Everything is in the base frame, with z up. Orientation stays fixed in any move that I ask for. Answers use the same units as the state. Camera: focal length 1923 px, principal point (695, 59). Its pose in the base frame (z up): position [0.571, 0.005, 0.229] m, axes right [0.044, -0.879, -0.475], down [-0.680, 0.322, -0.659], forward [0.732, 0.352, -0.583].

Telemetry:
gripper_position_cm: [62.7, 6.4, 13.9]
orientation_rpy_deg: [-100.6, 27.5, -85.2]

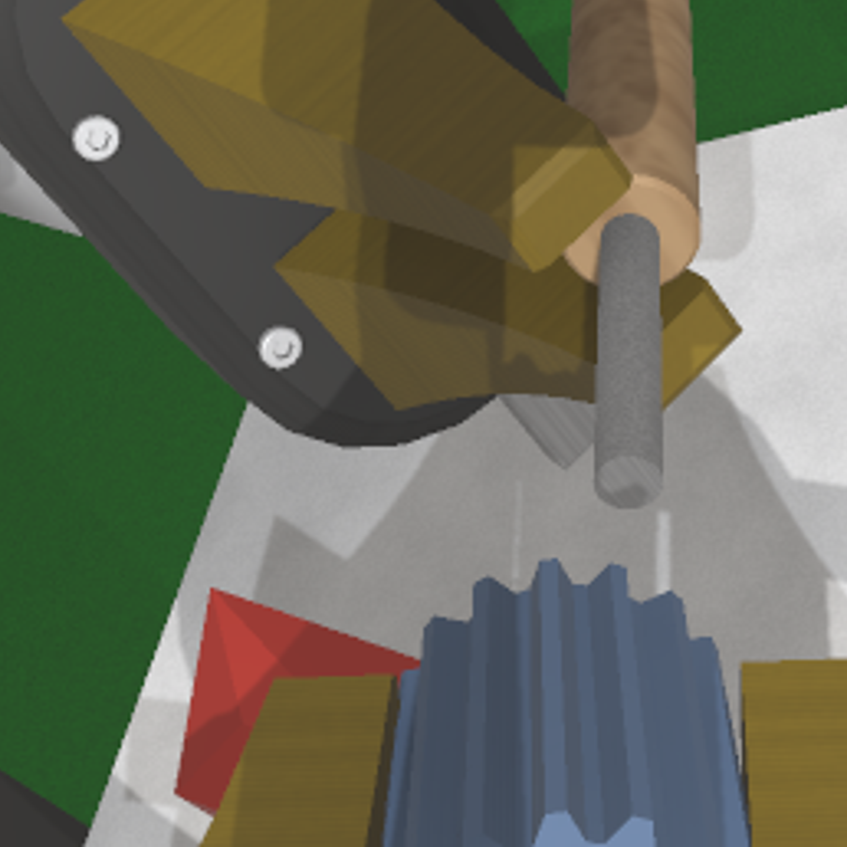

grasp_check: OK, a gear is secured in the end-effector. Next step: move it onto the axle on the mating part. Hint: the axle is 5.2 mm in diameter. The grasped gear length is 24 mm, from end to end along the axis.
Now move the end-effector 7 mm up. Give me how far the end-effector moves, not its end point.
[0.0, 0.0, 0.7]
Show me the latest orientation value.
[-100.6, 27.5, -85.2]
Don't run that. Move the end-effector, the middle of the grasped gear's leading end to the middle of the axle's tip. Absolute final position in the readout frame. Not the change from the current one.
[65.1, 6.7, 12.8]
